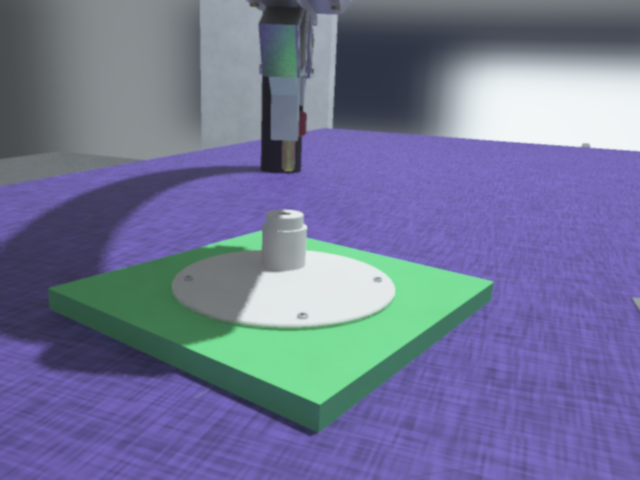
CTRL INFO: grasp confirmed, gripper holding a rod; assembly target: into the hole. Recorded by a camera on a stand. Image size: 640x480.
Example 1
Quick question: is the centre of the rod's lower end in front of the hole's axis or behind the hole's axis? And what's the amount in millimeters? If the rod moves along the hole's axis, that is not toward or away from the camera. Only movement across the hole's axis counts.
Unclear from this view: probably between 9.0 mm in front and 1.0 mm behind. A closer look or another angle would help.
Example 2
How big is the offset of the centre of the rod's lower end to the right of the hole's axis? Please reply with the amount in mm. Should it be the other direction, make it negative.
1.2
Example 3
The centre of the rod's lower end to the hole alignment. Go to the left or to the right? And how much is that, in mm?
Left, 1.2 mm
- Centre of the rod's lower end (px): (288, 170)
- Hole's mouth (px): (284, 213)
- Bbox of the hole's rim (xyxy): [278, 212, 291, 215]
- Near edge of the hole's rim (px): (284, 215)
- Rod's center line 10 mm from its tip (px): (288, 151)
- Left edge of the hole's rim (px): (278, 213)
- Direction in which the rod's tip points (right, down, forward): [-0.04, 0.93, 0.37]
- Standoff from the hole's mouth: 24.1 mm
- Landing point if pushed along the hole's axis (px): (286, 215)
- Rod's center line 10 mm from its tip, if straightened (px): (288, 150)
